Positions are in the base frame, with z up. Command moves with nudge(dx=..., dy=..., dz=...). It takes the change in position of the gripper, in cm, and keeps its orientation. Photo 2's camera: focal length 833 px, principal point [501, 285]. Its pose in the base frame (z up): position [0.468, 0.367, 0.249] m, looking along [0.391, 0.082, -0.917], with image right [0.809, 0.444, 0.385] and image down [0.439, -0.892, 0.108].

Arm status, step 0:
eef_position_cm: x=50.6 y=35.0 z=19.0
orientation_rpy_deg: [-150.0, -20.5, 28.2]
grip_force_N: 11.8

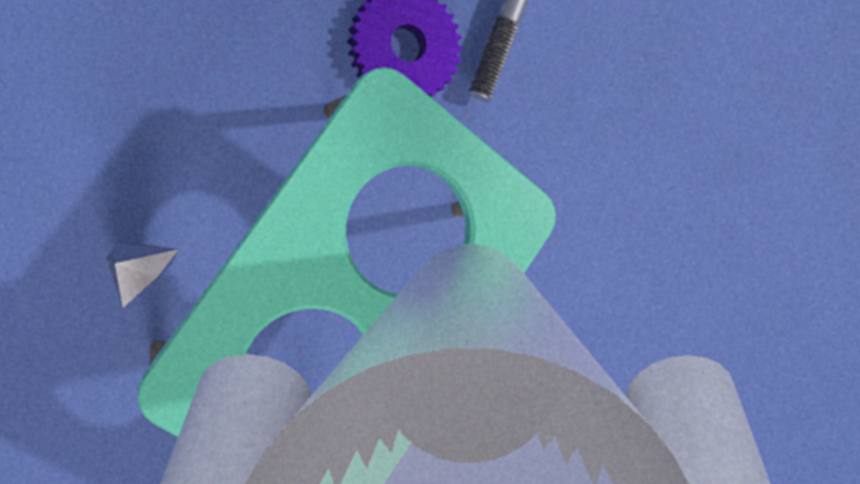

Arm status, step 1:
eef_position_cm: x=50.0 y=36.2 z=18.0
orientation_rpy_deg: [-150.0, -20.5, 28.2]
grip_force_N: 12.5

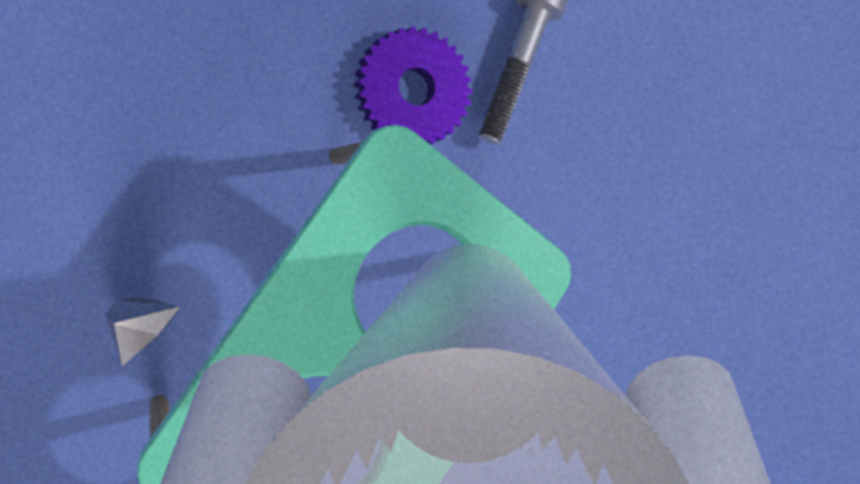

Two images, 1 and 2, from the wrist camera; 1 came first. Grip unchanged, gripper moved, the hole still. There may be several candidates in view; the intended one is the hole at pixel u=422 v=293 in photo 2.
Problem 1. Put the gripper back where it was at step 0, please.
nudge(dx=0.6, dy=-1.2, dz=1.0)
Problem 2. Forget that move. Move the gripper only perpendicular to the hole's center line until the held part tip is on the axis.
nudge(dx=-0.8, dy=-0.2, dz=0.0)
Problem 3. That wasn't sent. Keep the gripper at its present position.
nudge(dx=0.0, dy=0.0, dz=0.0)
